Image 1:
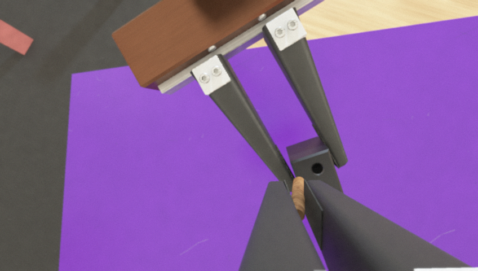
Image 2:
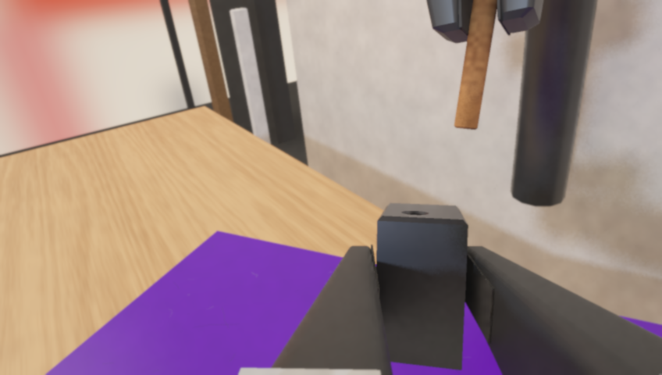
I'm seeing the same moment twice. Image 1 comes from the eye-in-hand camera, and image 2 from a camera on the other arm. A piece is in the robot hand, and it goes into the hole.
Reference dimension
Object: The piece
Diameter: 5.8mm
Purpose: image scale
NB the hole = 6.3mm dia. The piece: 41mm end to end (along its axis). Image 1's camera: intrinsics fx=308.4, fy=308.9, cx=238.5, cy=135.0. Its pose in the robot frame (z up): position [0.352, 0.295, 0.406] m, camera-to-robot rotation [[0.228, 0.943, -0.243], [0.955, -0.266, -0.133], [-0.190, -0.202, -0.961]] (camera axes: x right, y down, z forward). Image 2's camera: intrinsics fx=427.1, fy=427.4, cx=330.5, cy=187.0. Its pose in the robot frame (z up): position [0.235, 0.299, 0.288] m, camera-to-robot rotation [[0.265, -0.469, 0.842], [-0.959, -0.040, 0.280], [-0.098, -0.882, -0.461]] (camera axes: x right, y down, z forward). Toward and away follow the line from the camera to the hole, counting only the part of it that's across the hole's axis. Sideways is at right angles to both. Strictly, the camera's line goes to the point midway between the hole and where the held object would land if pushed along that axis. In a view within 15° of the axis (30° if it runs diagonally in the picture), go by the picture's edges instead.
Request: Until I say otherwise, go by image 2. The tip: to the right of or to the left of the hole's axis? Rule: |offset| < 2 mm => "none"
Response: right
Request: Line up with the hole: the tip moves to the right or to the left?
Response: left
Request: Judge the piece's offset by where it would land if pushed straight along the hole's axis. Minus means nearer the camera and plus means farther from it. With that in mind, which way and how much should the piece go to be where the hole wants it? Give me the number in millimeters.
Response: +4 mm
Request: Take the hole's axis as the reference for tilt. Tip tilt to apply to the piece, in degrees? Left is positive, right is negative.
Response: -6°
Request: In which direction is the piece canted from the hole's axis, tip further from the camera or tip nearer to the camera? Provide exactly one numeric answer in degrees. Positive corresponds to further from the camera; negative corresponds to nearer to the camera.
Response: 4
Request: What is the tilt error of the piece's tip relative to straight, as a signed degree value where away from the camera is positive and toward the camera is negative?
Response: +4°
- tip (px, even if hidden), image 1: [299, 182]
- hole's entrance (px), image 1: [317, 168]
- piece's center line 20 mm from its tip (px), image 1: [298, 195]
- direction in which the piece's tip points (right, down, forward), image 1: [0.21, -0.15, 0.97]
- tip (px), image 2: [465, 128]
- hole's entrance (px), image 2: [415, 212]
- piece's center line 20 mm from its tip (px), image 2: [478, 47]
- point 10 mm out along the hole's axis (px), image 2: [416, 176]
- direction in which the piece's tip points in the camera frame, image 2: [-0.10, 0.98, 0.18]
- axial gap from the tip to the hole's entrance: 23 mm
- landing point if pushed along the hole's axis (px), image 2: [461, 217]
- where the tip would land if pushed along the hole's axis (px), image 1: [294, 168]
